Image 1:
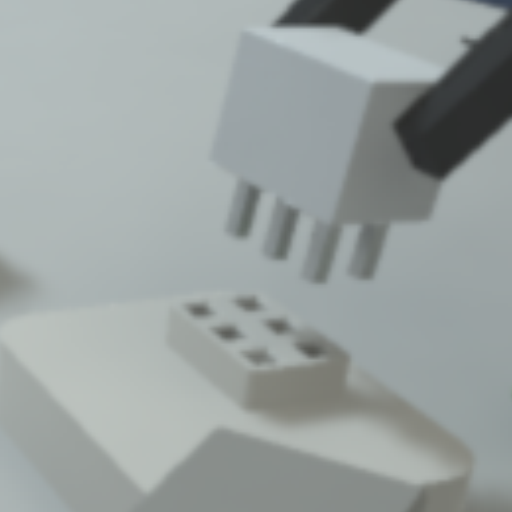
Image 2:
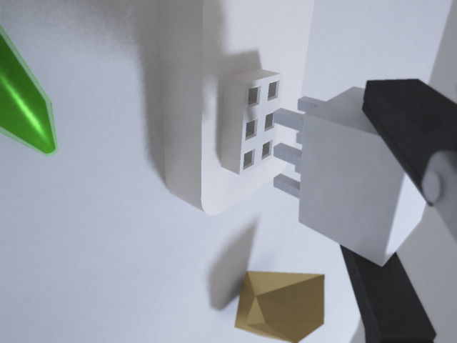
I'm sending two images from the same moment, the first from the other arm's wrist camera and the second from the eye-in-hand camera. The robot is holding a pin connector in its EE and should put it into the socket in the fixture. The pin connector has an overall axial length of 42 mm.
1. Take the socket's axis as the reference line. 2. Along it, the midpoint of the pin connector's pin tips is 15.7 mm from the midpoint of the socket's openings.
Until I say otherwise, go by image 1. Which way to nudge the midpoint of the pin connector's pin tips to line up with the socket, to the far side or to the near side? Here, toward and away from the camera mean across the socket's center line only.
Near side
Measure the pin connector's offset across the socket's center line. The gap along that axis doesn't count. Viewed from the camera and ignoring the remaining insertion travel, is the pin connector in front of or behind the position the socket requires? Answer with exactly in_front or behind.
behind
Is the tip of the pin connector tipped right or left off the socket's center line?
Left
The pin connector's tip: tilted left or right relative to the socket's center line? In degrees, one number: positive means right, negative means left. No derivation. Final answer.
-6
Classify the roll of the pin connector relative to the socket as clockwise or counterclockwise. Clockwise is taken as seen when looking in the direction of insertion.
Counterclockwise
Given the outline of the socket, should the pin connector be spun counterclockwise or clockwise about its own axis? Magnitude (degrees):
Clockwise, 8 degrees
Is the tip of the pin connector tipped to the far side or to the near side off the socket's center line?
Near side
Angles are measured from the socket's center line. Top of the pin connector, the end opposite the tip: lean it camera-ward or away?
Camera-ward
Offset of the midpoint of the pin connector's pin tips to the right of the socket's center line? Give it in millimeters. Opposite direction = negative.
+5
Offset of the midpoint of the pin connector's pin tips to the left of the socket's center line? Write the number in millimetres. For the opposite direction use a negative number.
-5
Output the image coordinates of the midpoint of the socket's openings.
(257, 328)
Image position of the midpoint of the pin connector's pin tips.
(296, 255)
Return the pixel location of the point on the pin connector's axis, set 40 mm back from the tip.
(352, 60)
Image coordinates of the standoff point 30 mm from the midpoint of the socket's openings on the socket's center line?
(279, 191)
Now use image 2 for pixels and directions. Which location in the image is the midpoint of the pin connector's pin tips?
(288, 142)
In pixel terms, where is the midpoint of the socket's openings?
(261, 125)
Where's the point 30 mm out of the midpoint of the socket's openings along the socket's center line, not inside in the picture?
(337, 149)
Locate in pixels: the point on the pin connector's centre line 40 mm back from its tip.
(411, 187)
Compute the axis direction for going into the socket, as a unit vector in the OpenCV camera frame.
[-0.77, -0.34, 0.55]
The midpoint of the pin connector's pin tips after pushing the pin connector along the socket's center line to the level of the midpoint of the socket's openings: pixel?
(250, 129)
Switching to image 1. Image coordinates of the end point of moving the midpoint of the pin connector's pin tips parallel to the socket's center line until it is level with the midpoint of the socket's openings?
(284, 325)
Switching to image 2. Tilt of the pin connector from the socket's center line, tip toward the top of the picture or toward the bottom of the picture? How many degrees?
Up, 1 degree
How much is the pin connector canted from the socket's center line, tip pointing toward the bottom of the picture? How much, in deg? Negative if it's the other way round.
-1
